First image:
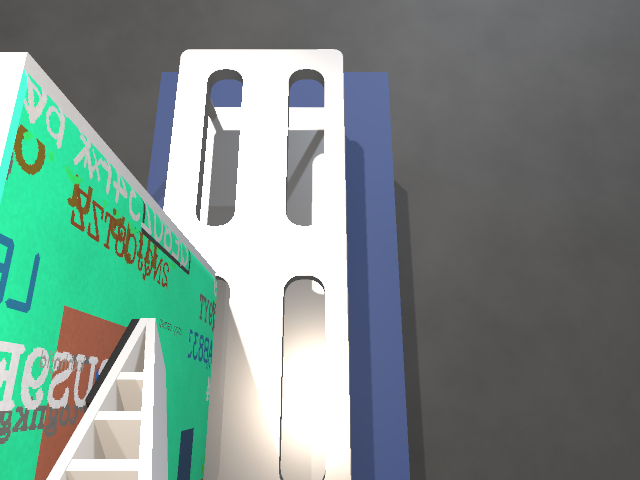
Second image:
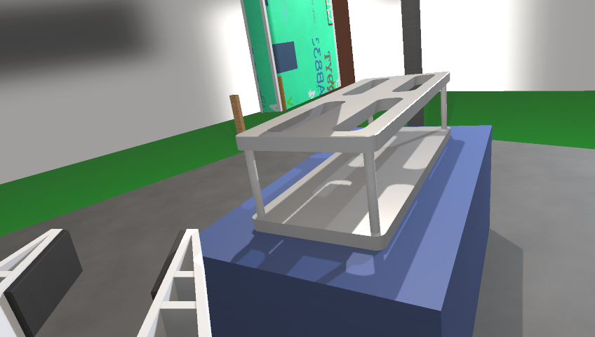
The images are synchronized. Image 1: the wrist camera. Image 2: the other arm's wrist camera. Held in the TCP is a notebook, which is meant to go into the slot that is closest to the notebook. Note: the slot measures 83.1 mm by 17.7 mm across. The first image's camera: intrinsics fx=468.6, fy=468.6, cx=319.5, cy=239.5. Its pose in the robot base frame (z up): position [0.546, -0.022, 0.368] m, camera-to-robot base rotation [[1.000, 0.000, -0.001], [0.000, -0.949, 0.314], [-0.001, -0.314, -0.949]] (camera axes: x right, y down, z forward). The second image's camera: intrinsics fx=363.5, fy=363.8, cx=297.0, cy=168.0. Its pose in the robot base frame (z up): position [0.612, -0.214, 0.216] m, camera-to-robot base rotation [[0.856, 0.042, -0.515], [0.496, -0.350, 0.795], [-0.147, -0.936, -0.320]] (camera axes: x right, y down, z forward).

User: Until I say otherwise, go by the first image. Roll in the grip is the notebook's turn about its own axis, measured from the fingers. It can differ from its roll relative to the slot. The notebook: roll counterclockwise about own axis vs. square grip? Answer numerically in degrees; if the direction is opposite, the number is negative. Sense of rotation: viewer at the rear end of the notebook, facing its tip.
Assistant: 0

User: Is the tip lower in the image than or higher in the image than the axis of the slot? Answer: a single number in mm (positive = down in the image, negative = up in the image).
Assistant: 0.1

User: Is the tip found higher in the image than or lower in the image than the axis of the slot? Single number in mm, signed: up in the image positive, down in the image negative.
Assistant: -0.1

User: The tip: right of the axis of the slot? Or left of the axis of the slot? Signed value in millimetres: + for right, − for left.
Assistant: -2.1

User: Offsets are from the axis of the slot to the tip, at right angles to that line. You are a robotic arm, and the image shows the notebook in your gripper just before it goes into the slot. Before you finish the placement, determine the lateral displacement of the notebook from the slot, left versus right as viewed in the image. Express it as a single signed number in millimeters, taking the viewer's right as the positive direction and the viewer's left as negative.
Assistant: -2.1 mm
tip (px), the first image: (190, 375)
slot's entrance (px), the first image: (202, 376)
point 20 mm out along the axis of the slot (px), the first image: (189, 374)
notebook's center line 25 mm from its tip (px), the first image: (170, 372)
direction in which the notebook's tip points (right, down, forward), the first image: [0.00, 0.31, 0.95]
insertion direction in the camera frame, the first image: [0.00, 0.31, 0.95]
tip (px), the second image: (305, 97)
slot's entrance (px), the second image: (310, 114)
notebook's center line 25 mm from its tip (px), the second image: (299, 56)
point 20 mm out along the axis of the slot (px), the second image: (306, 82)
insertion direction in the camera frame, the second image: [0.15, 0.94, 0.32]
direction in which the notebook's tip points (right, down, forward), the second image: [0.15, 0.94, 0.32]
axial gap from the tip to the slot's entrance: 10.6 mm
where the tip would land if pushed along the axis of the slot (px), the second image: (307, 114)
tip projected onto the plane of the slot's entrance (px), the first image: (197, 376)
